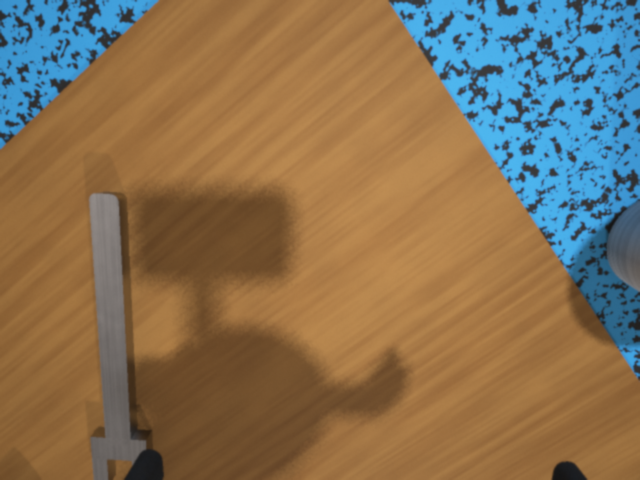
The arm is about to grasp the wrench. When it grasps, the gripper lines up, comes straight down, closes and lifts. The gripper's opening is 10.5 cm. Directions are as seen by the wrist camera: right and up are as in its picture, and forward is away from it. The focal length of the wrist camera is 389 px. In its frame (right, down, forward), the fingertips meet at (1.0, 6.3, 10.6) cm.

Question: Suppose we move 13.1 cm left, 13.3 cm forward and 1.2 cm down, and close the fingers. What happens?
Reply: It's held firmly, and lifts cleanly.

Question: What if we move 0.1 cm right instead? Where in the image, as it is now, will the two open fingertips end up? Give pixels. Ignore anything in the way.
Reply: (166, 464) and (551, 476)

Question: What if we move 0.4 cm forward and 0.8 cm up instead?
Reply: (170, 426) and (540, 437)

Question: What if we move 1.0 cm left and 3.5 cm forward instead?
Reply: (176, 409) and (466, 417)
